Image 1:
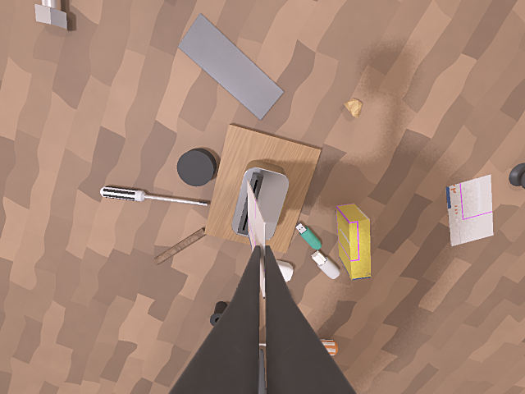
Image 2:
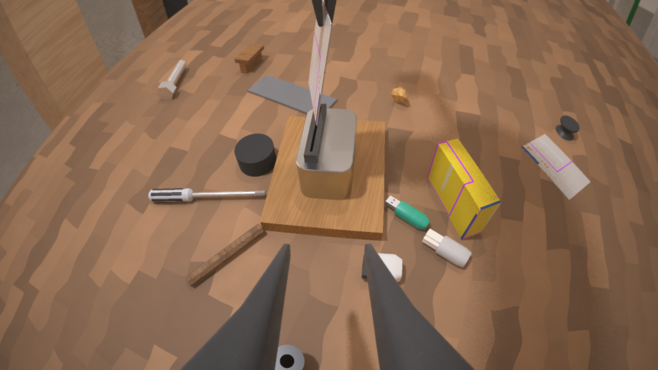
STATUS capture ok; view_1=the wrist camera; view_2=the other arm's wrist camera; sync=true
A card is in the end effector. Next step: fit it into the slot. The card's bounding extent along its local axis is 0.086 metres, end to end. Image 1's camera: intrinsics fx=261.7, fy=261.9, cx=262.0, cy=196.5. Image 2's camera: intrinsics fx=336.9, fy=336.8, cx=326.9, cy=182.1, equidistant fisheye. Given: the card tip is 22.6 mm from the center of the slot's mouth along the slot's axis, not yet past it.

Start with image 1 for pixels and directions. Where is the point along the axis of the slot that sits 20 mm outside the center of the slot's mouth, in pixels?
(249, 213)

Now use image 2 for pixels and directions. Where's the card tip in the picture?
(312, 102)

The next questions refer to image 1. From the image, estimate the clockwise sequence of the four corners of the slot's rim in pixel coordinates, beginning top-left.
(255, 180), (257, 180), (244, 230), (242, 229)

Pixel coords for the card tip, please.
(248, 208)

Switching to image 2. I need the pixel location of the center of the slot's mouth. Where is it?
(315, 127)

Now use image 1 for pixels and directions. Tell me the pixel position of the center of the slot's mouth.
(249, 206)

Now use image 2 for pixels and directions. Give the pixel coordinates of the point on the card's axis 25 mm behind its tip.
(315, 78)

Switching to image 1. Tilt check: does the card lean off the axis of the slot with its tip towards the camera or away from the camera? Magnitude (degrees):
1° towards

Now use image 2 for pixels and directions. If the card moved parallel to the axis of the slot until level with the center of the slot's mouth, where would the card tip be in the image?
(314, 122)

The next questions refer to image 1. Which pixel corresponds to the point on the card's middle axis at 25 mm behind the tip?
(251, 219)

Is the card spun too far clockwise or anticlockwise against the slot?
anticlockwise

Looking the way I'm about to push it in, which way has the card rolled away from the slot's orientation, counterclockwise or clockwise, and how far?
Counterclockwise, 15°.

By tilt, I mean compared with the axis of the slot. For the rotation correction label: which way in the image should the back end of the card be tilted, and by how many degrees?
Left, 9°

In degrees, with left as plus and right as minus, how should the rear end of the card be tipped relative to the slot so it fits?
+9°

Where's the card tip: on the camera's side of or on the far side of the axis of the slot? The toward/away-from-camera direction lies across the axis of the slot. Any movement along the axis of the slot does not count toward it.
camera's side

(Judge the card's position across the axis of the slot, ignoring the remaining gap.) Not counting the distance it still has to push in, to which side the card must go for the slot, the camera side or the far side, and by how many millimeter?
To the far side, 6.2 mm.

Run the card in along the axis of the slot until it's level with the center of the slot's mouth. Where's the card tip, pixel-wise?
(249, 200)

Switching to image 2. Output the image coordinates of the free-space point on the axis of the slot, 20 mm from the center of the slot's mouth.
(314, 109)

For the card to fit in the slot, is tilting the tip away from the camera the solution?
No
